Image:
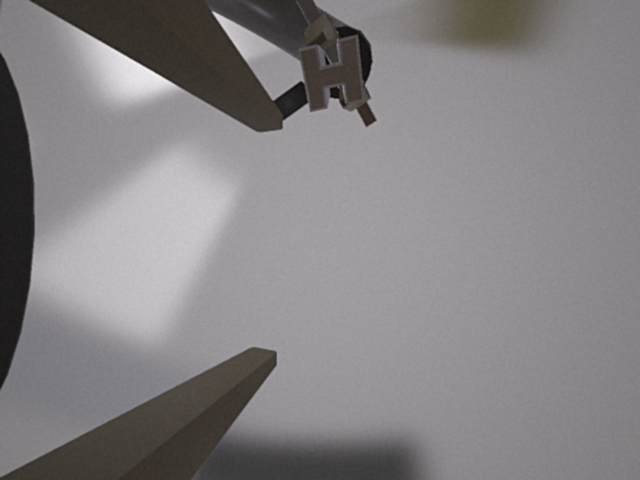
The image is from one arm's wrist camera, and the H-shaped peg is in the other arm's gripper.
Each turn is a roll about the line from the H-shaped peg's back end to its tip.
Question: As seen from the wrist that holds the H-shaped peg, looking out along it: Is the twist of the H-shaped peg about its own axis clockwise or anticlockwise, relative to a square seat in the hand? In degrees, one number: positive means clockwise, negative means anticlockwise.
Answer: -23
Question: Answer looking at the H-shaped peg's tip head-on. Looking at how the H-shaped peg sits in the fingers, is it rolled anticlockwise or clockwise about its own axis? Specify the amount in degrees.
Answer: clockwise, 23°
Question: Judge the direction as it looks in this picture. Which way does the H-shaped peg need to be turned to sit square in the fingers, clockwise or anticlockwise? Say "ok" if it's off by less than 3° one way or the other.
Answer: anticlockwise
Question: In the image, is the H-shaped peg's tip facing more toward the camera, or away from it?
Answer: toward
